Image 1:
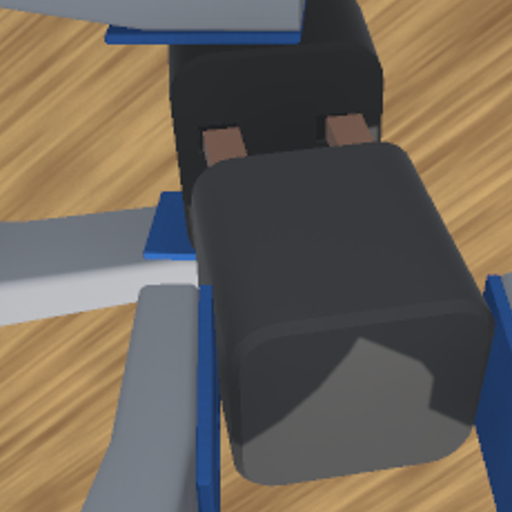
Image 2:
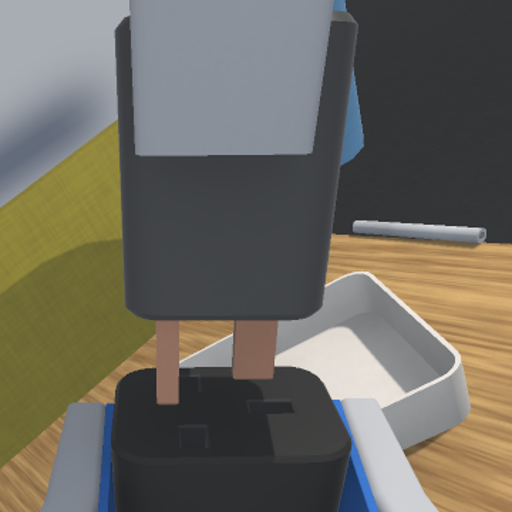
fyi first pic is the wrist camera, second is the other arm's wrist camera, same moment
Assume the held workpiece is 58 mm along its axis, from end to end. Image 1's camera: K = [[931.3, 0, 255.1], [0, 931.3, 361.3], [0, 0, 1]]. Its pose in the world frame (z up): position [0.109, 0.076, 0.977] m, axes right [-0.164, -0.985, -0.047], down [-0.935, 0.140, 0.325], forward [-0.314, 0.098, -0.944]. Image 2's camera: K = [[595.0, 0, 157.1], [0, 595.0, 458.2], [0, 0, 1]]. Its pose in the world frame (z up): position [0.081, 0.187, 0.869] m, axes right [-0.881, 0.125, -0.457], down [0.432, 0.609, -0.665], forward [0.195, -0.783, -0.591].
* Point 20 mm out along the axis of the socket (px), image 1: [290, 238]
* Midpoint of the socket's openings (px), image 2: [235, 406]
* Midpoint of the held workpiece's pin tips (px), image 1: [282, 176]
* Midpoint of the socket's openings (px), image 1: [279, 175]
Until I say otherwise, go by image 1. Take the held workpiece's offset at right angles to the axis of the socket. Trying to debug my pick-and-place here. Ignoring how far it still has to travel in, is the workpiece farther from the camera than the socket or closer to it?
Closer
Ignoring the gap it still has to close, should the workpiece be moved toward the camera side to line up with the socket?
No
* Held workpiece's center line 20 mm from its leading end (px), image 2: [218, 277]
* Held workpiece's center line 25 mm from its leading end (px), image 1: [311, 260]
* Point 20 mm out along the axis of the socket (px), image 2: [242, 316]
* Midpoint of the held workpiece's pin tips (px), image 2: [214, 376]
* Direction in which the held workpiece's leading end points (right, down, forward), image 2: [0.01, 0.87, 0.50]
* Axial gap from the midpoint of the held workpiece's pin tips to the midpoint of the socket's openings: 7.2 mm
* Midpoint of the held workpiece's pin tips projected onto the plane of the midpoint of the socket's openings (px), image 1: [278, 154]
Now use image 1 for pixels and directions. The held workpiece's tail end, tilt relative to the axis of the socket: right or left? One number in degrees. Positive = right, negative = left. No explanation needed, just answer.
5
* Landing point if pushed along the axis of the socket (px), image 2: [213, 407]
